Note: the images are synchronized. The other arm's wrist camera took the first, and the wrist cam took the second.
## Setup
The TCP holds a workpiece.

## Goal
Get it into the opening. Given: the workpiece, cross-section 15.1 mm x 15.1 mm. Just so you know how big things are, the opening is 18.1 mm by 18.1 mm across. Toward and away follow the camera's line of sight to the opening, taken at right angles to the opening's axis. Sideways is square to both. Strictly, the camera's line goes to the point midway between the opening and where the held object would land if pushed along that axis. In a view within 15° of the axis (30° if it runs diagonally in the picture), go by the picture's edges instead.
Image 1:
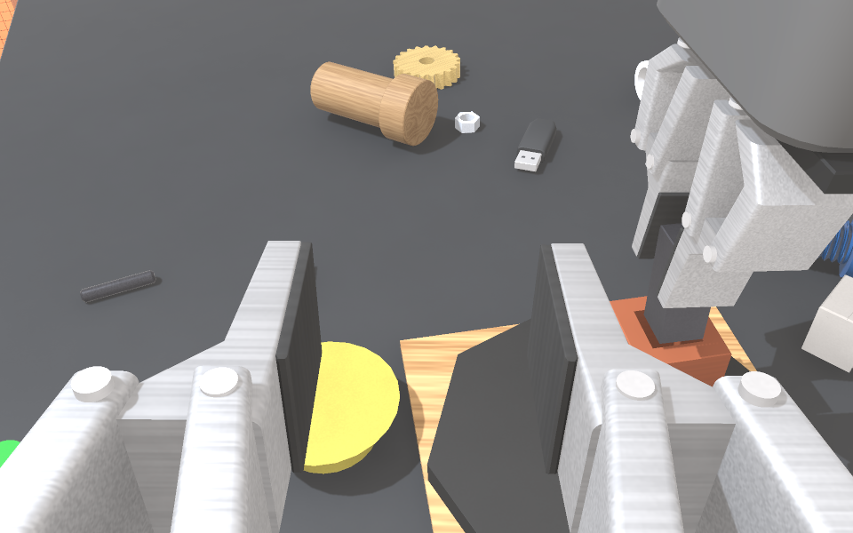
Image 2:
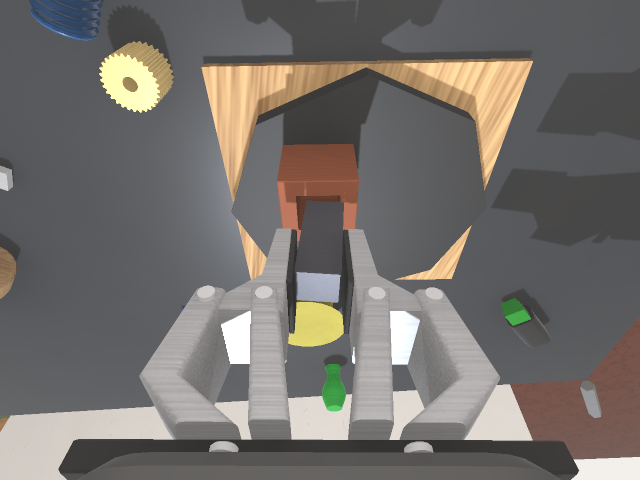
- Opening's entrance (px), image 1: (667, 326)
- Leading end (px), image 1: (672, 327)
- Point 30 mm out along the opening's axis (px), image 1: (684, 261)
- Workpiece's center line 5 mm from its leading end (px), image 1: (674, 316)
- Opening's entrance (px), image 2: (318, 213)
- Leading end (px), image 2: (324, 215)
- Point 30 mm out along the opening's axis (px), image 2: (318, 266)
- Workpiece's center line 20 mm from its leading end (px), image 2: (321, 249)
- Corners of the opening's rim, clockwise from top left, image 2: (295, 196), (340, 195), (339, 229), (298, 229)
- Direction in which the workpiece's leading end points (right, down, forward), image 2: [0.07, -0.67, 0.74]
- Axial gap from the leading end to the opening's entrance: 1.9 mm
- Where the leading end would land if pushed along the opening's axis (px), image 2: (324, 212)
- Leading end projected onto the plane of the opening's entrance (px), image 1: (671, 331)

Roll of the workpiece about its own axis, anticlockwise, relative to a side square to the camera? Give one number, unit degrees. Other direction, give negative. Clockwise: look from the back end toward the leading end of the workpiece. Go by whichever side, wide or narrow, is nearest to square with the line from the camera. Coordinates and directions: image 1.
29

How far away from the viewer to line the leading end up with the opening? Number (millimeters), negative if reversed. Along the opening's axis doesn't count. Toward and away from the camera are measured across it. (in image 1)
2.0

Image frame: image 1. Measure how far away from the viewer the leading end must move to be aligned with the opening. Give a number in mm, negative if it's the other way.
2.0

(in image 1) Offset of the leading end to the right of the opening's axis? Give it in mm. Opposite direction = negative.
1.6

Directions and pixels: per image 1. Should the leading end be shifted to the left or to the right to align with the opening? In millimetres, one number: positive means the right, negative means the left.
-1.6

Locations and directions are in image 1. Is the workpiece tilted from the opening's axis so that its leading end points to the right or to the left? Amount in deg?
2° right
